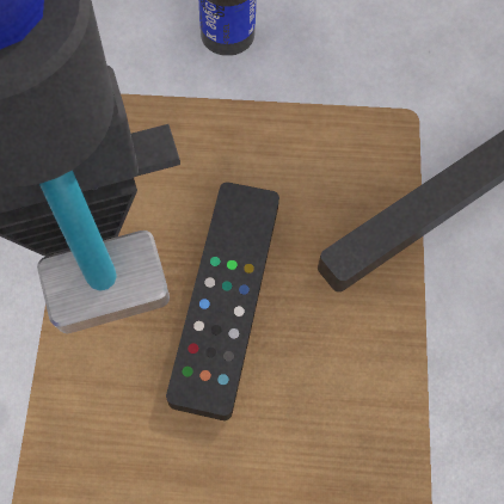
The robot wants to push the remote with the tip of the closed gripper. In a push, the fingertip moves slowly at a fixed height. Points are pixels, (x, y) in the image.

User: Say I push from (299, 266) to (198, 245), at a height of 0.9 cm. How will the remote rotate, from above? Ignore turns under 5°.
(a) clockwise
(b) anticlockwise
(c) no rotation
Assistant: b
